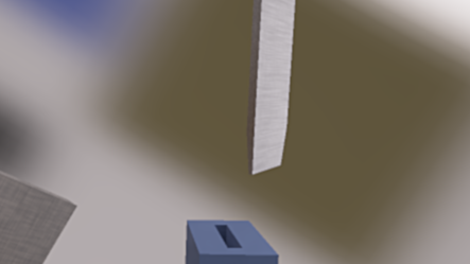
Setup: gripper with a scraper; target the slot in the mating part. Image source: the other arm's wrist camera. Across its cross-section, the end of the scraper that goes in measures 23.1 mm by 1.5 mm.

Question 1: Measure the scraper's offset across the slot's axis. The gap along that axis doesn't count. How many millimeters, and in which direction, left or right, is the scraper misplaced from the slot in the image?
6.9 mm, right
